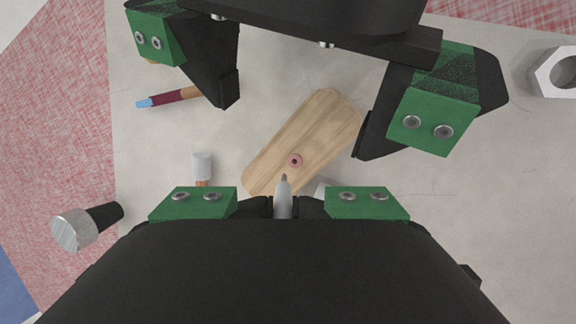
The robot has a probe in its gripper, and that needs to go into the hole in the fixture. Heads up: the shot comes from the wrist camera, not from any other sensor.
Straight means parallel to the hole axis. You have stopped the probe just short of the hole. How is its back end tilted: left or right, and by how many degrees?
Right, 22°

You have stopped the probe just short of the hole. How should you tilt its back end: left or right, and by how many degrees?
Left, 22°

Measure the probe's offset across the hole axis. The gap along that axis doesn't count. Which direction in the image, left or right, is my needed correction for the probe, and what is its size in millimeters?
Right, 2.2 mm

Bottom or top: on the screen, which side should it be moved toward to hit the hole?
top

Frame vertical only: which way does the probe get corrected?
Toward the top
